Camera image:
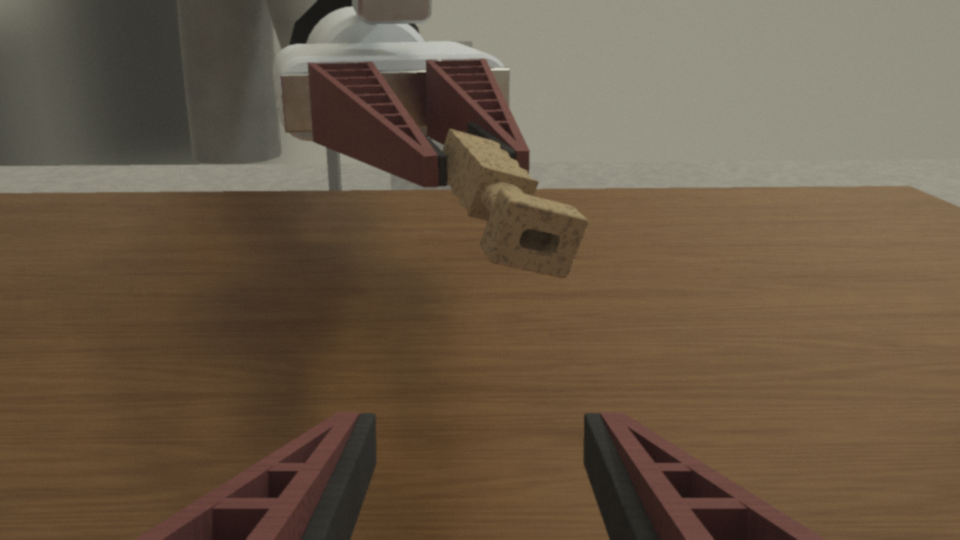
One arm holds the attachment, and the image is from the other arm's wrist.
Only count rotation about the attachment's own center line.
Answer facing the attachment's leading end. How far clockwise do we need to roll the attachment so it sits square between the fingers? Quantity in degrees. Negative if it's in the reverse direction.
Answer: -18
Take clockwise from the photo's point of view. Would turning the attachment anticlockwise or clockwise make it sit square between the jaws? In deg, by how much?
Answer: 18° anticlockwise
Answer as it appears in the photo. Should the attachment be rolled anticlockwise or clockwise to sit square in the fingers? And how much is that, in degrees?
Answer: 18° anticlockwise
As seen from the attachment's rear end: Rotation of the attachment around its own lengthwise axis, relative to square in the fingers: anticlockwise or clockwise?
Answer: anticlockwise
